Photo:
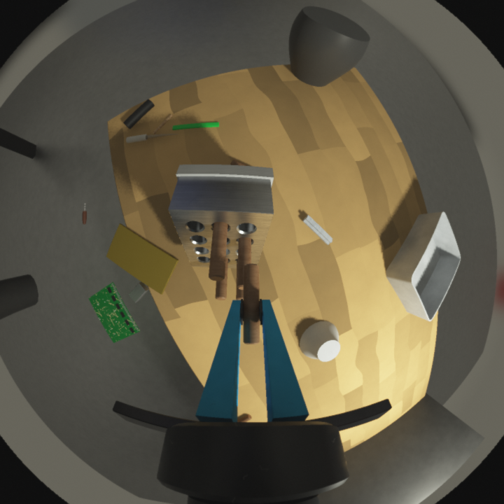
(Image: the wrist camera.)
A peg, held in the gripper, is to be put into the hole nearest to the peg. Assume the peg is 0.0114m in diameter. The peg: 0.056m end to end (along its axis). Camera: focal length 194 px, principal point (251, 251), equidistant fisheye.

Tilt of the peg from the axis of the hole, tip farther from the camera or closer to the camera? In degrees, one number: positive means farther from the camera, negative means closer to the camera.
-9
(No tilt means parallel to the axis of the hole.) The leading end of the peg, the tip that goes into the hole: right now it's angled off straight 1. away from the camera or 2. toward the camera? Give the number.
2
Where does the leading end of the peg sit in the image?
(251, 265)
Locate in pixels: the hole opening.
(246, 228)
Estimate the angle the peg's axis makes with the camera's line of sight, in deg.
76°
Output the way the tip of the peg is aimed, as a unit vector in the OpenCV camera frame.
[-0.01, -0.95, 0.31]
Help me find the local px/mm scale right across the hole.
1.3
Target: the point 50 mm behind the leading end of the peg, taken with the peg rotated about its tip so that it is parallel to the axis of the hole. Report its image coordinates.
(251, 335)
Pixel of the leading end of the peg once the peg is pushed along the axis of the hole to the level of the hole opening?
(250, 229)
